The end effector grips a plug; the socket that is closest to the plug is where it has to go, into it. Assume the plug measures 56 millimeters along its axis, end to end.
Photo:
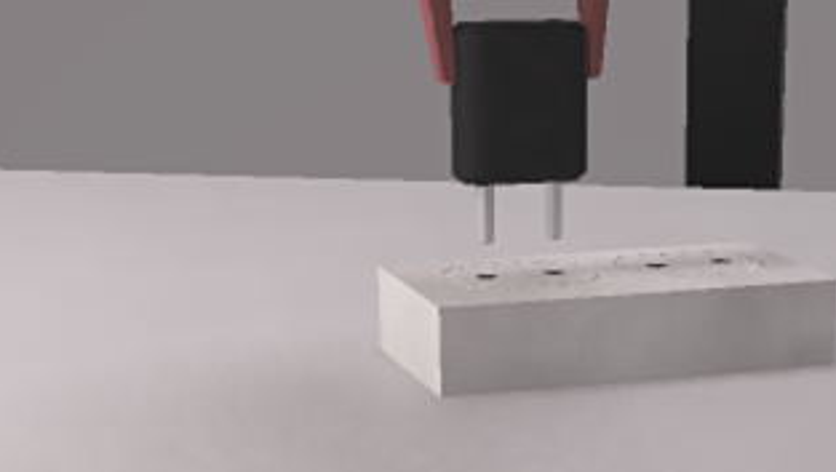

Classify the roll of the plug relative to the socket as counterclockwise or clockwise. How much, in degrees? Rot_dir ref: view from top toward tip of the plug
0°
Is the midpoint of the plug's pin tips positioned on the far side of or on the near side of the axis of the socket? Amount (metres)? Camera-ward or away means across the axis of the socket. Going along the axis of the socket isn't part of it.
Hard to tell from this view: somewhere between 0.014 m to the near side and 0.002 m to the far side. I'd look again from closer, or from another side.
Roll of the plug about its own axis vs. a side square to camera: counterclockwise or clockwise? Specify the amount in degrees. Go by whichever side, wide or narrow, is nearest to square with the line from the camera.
18° counterclockwise
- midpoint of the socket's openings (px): [520, 274]
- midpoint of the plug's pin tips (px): [520, 240]
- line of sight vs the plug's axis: 80°
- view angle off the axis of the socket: 79°
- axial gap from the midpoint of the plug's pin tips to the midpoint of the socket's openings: 0.009 m
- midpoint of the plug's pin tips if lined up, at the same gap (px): [520, 240]
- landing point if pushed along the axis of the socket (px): [520, 274]
